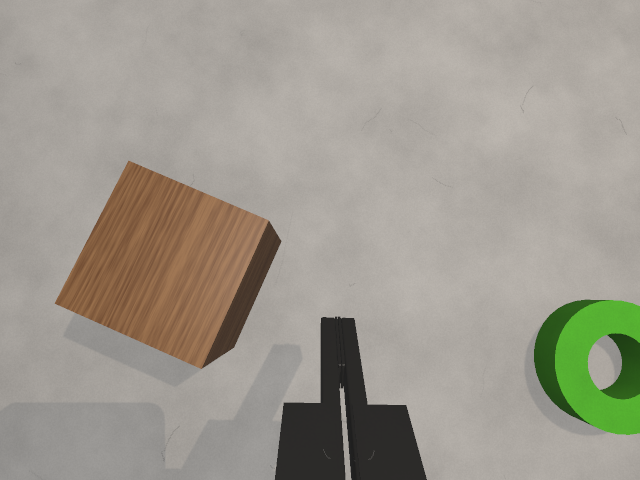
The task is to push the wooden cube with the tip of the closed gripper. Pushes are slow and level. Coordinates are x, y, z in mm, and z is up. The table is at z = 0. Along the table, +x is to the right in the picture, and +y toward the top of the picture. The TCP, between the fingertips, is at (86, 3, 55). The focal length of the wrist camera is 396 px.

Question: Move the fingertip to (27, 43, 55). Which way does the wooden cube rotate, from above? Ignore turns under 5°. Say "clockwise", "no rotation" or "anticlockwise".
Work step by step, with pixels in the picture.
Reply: The push goes from (337, 326) to (197, 231).
In the picture, it goes mostly left.
The center of mass is at (188, 266). Projected to the push's height, it's at (171, 262).
The push's line passes above the center of mass.
Pushing left, above the center of mass, turns it counterclockwise.
Answer: anticlockwise

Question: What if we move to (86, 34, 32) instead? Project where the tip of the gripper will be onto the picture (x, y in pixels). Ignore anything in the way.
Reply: (334, 258)

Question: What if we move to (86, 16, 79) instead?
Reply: (340, 294)

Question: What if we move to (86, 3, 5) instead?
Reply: (331, 319)

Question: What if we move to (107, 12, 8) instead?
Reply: (372, 302)
